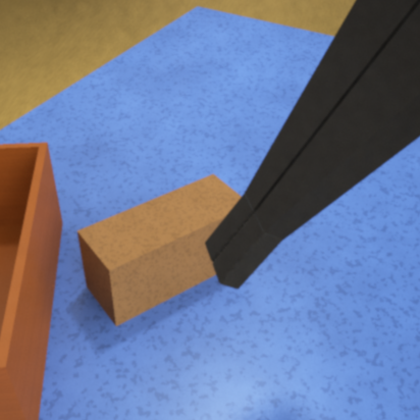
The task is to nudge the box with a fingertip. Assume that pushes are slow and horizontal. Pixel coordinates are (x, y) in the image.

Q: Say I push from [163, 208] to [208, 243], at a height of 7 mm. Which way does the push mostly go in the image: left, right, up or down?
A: right

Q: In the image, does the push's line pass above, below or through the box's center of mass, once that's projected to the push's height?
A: Above it

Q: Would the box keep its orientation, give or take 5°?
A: No
